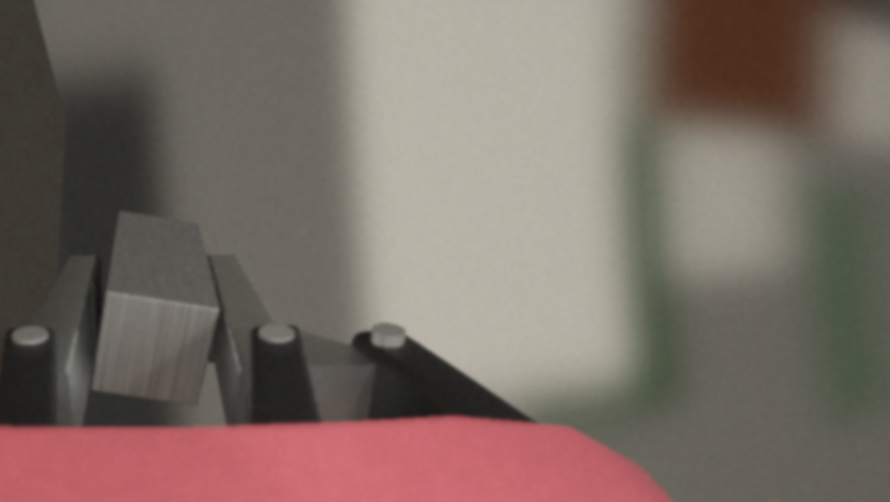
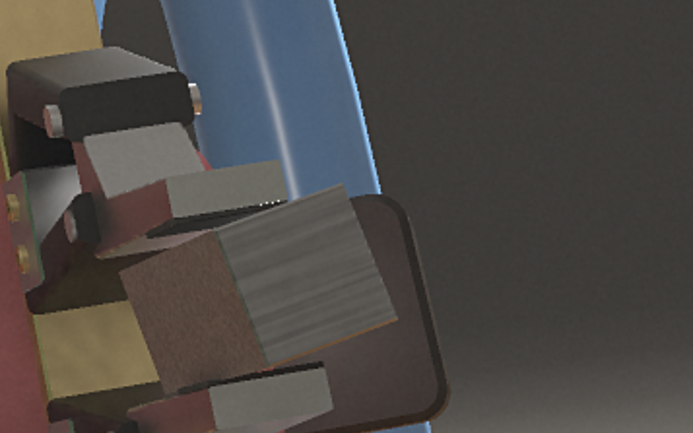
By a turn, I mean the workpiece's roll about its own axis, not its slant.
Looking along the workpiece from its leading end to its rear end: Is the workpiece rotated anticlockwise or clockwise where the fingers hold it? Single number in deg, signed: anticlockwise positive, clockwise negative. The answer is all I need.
10.3
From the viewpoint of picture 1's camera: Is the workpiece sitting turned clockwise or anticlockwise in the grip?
Clockwise
